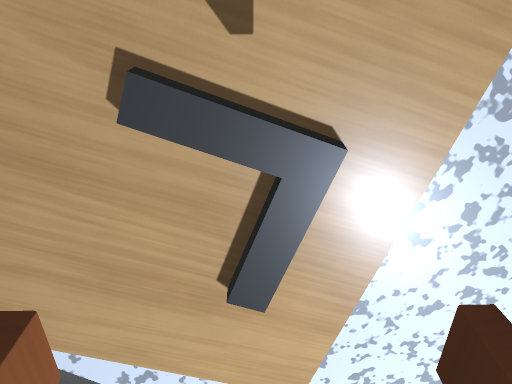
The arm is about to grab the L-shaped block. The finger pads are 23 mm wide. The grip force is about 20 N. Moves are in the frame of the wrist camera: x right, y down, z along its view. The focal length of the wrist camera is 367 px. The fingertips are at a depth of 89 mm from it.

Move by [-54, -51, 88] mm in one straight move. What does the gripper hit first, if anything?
The L-shaped block

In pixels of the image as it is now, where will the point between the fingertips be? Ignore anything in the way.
[140, 161]

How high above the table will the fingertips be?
5 mm

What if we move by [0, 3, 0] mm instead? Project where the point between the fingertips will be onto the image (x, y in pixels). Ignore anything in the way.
[250, 353]

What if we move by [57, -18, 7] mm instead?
[469, 262]

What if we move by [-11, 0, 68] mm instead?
[227, 277]
